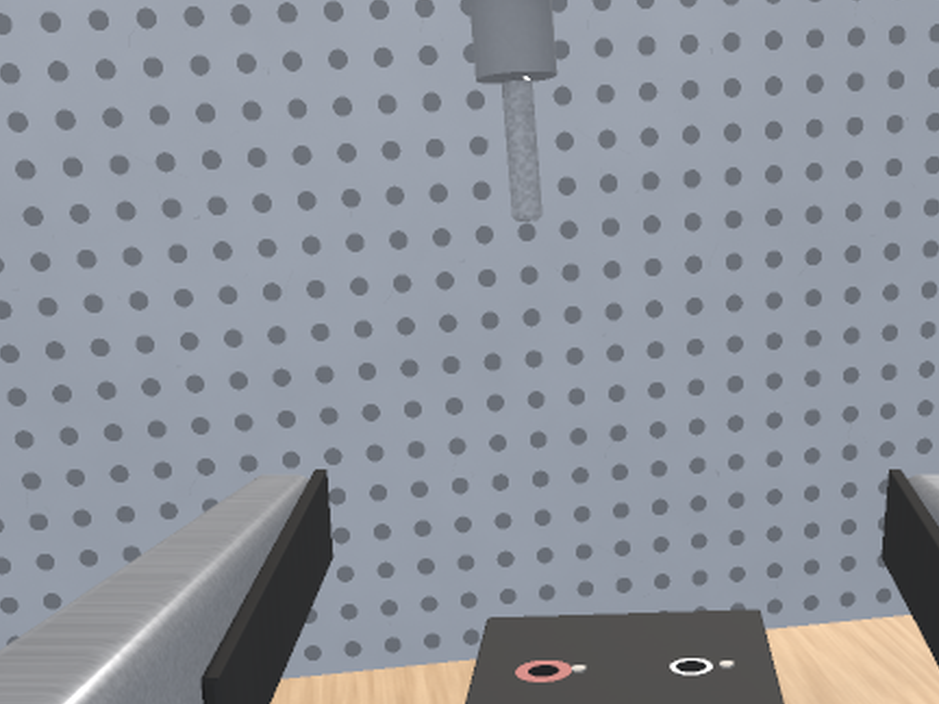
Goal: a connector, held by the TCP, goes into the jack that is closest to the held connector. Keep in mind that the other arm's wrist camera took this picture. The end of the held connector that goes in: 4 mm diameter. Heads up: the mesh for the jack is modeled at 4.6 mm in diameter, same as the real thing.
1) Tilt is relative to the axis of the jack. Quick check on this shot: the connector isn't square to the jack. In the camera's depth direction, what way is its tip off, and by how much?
Toward the camera, 7°
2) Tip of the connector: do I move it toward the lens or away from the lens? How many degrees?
Away from the lens, 7°
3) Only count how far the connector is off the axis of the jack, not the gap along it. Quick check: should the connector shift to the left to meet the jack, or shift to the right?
It should shift to the left.
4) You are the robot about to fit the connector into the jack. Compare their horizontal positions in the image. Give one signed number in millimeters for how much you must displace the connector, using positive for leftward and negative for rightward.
+1.3 mm
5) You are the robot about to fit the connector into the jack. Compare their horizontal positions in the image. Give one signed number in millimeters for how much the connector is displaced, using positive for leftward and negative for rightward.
-1.3 mm
